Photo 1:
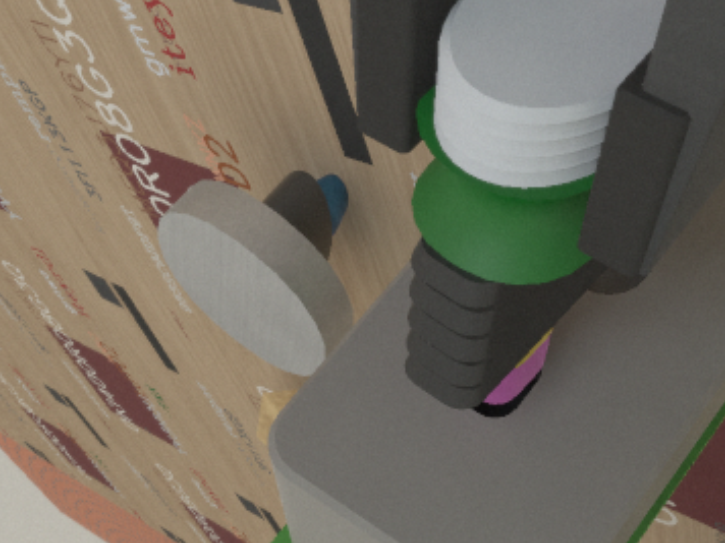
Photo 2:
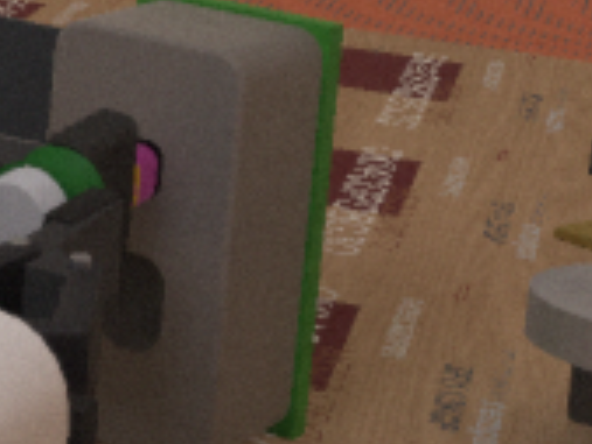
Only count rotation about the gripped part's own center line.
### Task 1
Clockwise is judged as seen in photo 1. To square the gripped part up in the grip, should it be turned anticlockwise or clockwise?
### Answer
Anticlockwise
